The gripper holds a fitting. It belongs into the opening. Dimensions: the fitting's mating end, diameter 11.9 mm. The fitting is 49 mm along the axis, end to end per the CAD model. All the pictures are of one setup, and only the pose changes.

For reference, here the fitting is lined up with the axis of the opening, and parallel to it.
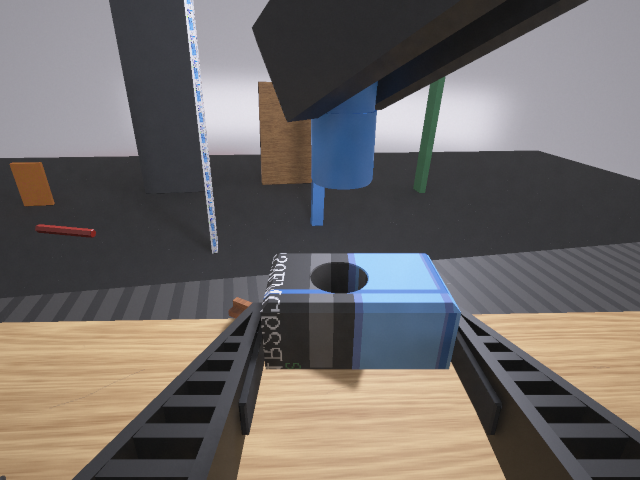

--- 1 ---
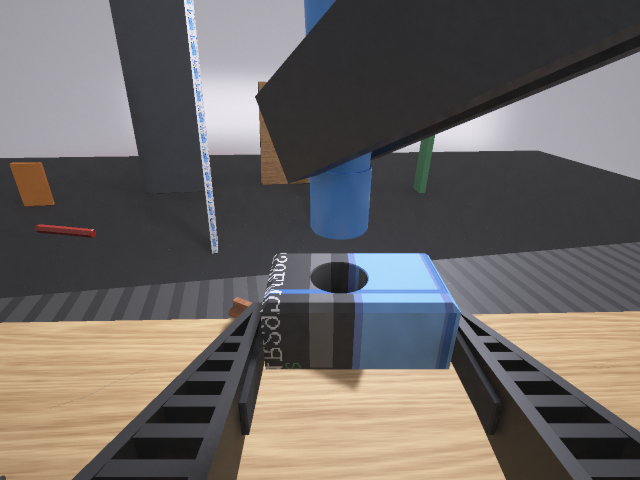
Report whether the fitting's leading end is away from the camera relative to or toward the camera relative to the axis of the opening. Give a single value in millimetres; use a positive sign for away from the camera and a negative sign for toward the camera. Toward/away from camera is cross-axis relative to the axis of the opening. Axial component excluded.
-0.3
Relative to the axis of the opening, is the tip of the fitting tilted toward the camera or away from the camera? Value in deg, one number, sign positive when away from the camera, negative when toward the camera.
0
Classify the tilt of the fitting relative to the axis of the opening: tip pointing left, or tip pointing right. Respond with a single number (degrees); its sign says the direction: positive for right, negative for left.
0
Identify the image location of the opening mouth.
(339, 276)
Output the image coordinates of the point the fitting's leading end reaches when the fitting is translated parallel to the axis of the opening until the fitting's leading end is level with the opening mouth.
(337, 277)

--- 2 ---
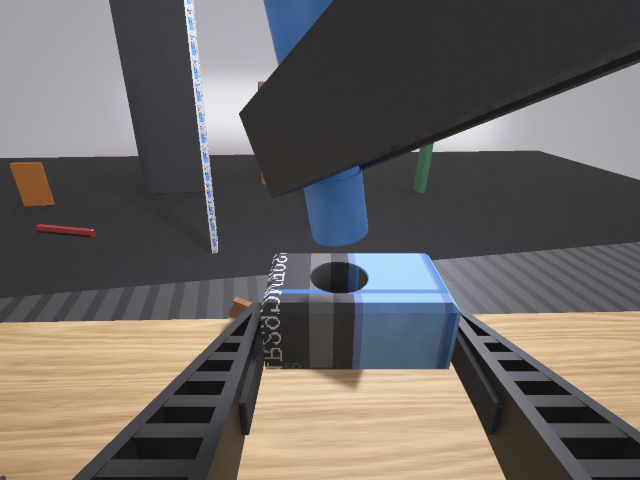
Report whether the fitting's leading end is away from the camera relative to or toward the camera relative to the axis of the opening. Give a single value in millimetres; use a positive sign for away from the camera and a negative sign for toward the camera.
0.2
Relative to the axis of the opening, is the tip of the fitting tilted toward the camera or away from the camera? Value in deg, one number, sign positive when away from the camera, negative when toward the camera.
-1
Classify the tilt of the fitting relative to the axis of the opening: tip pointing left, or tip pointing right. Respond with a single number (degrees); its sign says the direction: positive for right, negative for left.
9
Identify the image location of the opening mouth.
(339, 276)
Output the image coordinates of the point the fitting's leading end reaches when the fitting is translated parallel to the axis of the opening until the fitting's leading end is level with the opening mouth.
(339, 276)

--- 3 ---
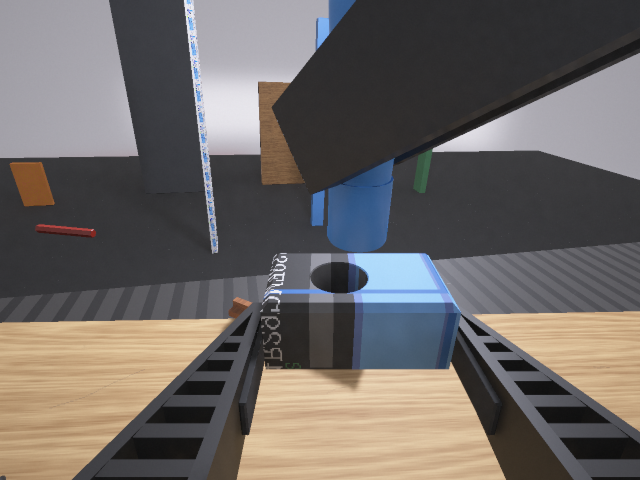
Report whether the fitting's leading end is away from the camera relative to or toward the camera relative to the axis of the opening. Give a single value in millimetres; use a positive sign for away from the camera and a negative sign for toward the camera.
-2.5
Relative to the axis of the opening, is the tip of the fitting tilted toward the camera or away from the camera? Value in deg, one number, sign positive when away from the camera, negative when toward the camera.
3
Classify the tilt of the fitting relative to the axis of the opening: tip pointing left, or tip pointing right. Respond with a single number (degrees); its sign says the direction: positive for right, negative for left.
-1
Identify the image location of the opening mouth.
(339, 276)
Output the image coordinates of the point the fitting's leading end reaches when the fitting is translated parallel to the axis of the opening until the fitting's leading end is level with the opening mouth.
(354, 283)

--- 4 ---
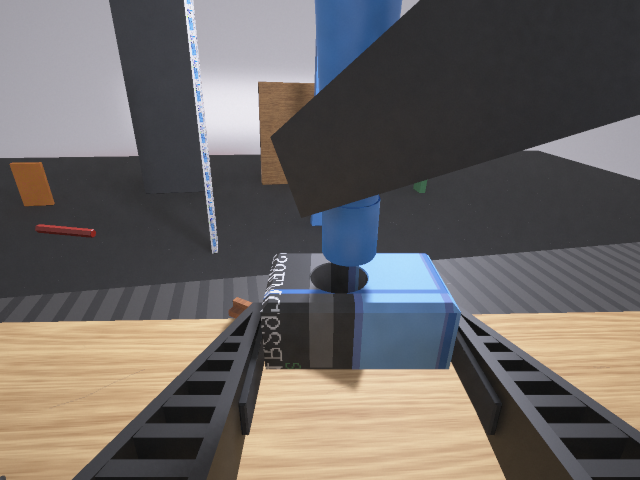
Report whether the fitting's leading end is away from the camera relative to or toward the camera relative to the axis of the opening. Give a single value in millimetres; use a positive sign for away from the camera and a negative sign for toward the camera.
1.5
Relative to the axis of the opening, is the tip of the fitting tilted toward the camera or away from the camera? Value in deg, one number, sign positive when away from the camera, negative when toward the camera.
2
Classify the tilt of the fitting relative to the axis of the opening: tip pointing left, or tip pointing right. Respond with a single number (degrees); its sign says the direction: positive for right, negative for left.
0
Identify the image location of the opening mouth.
(339, 276)
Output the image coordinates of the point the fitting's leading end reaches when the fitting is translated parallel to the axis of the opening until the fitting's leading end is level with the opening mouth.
(348, 273)

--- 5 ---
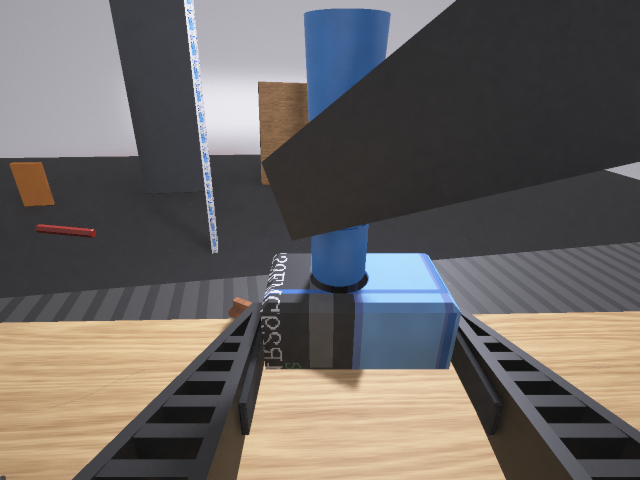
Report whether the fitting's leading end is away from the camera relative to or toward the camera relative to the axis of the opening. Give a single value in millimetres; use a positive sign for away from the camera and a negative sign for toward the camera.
0.3
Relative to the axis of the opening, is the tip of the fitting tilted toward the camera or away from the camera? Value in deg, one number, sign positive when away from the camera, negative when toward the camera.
0
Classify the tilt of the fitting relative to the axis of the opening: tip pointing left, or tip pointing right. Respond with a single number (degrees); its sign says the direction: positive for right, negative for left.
0
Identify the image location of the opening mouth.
(339, 276)
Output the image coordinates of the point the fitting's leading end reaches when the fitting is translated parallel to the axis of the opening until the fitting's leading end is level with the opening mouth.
(338, 275)

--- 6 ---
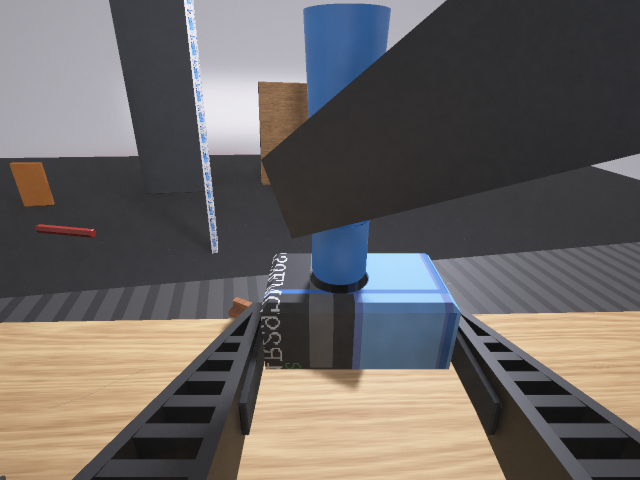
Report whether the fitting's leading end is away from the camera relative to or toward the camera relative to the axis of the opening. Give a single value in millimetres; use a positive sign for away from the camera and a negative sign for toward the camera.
0.1
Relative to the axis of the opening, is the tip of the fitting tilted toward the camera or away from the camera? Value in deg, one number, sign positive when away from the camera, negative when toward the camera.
0
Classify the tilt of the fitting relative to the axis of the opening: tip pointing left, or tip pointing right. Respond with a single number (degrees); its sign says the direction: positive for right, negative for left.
0
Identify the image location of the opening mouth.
(339, 276)
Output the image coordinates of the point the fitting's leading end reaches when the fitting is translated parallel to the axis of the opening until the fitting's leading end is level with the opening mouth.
(338, 276)

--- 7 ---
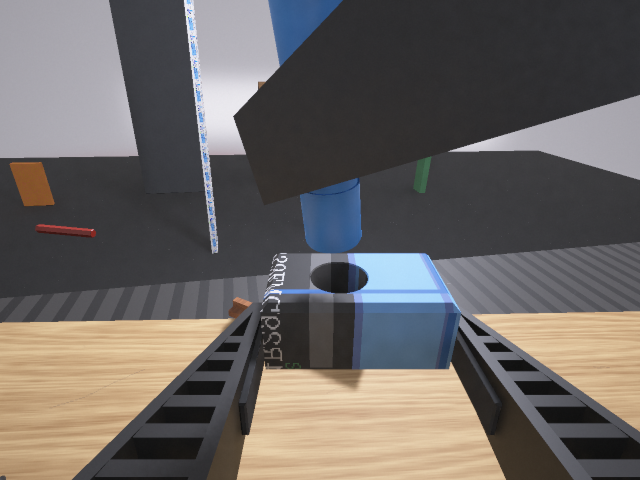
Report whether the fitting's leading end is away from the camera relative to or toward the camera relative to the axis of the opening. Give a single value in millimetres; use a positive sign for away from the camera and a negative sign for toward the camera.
0.5
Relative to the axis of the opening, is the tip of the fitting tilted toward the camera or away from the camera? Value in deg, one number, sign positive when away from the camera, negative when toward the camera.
7
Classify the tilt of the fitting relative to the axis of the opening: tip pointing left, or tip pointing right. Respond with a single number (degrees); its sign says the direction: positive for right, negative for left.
5
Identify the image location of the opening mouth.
(339, 276)
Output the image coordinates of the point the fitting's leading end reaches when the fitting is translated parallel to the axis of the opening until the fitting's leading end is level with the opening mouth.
(332, 275)
